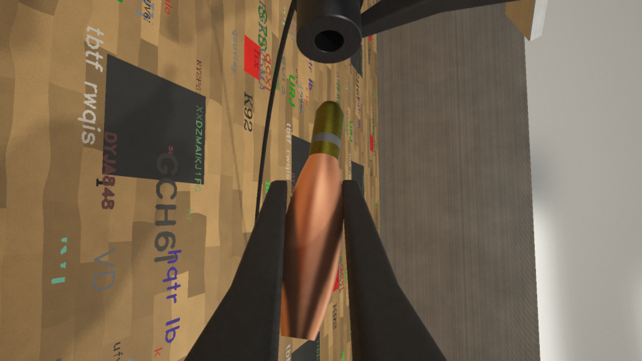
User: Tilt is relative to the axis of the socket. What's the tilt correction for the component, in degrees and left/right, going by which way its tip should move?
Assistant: 8° left
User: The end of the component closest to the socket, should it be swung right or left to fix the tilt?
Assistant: It should be swung left.
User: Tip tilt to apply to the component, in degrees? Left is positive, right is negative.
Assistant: +8°
